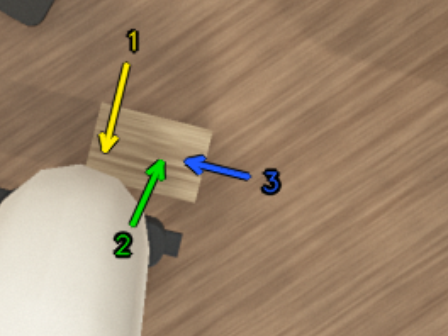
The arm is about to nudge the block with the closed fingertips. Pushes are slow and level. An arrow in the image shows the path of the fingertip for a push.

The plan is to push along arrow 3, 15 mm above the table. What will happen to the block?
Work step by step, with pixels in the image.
The push goes from (247, 176) to (187, 161).
In the image, it goes mostly left.
The center of mass is at (148, 152).
The push's line passes through the center of mass.
Pushing left, through the center of mass, slides it with almost no turn.
Answer: It slides along with almost no turn.
